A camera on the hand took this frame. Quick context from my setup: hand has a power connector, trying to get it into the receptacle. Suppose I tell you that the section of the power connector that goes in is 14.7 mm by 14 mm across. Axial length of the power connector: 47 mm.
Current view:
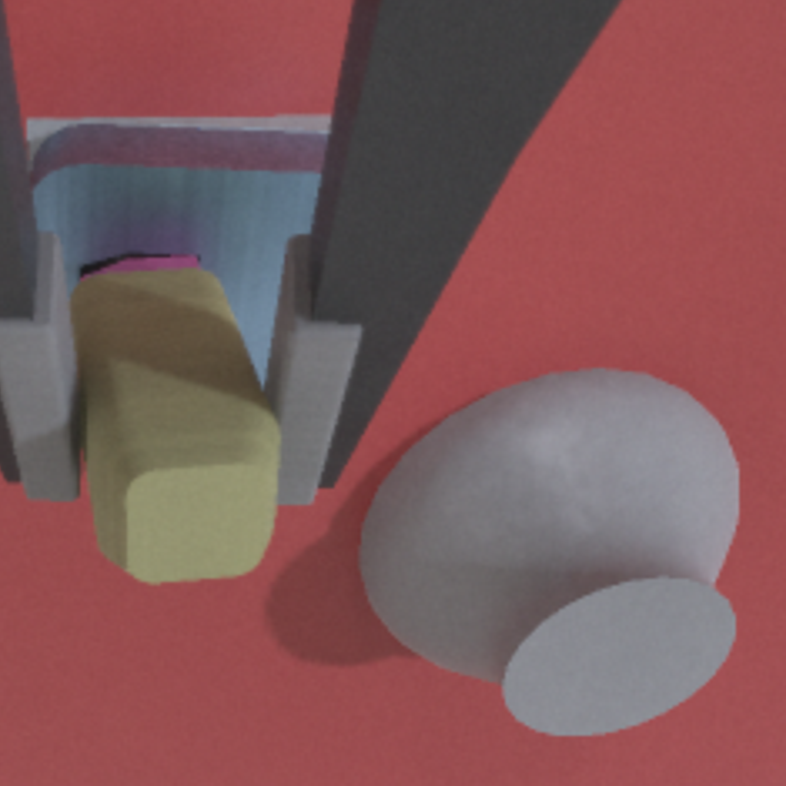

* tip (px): [137, 308]

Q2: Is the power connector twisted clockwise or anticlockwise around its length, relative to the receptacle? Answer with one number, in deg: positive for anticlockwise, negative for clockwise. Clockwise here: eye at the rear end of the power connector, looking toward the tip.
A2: 3

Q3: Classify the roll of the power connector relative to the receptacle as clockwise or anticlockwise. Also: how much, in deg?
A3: anticlockwise, 3 deg

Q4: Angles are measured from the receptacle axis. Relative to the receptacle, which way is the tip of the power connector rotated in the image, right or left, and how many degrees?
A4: Left, 7 degrees

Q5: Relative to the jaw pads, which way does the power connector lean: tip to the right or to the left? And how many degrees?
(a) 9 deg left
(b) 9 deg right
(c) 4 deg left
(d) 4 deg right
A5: a
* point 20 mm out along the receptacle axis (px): [138, 392]
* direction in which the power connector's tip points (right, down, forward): [-0.11, -0.59, 0.80]
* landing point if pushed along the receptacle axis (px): [137, 302]
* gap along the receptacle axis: 1.5 mm
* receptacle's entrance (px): [137, 303]

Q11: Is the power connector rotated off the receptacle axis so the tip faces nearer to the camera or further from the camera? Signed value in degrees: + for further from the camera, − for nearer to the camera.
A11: 5

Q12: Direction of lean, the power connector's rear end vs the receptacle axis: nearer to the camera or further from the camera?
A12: nearer
